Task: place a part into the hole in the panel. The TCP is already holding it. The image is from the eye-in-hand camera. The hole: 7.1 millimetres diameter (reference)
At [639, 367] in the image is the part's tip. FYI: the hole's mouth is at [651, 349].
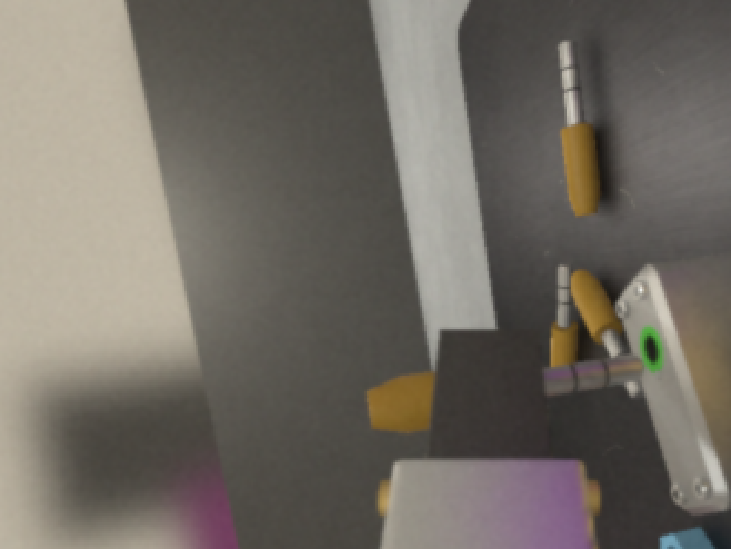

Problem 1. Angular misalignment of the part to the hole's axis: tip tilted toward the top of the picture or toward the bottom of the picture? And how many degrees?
down, 2 degrees
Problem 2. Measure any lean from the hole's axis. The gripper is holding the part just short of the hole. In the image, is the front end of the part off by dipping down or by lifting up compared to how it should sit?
down
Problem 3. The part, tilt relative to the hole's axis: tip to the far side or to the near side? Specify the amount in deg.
far side, 1 degree
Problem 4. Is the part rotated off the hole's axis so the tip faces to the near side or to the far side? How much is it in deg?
far side, 1 degree
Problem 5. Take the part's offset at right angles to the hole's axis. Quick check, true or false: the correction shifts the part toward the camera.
False
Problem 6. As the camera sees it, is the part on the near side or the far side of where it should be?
the near side
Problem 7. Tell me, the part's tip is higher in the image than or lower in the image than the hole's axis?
lower
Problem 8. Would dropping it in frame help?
No
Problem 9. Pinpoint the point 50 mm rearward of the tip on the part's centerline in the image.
[426, 401]
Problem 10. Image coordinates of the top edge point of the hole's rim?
[648, 334]
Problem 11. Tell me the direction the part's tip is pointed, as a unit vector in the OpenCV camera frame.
[0.97, -0.15, 0.22]
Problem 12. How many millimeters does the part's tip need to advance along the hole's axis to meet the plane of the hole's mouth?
5.4 mm
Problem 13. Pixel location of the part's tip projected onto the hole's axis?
[630, 353]
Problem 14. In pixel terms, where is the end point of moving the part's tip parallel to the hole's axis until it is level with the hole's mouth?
[661, 363]
